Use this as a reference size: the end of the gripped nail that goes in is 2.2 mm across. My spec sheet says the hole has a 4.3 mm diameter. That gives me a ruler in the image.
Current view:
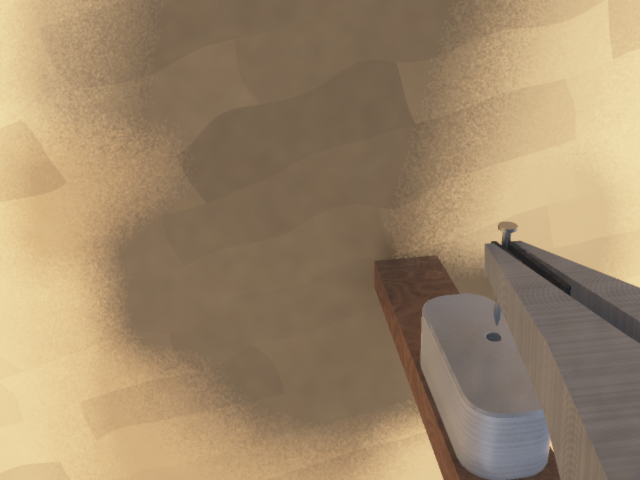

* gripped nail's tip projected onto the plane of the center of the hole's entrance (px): (495, 339)
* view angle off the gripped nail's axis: 57 degrees
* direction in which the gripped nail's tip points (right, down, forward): [0.03, 0.90, 0.43]

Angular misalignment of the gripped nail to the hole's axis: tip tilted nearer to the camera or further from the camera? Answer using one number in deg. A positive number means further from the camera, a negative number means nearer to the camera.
0

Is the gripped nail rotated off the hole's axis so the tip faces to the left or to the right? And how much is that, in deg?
1 degree left

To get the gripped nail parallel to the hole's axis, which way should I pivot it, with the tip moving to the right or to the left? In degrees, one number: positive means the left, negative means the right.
-1
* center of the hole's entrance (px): (493, 336)
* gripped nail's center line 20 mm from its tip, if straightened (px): (502, 262)
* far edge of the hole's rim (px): (494, 332)
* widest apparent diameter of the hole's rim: 16 px
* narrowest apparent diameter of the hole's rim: 9 px

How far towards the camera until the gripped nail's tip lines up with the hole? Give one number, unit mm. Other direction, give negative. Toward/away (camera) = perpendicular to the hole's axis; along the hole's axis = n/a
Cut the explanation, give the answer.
-1.1
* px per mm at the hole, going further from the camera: 2.0
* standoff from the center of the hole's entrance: 4.5 mm
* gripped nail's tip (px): (496, 325)

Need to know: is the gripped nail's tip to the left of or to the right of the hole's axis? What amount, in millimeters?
0.5 mm right
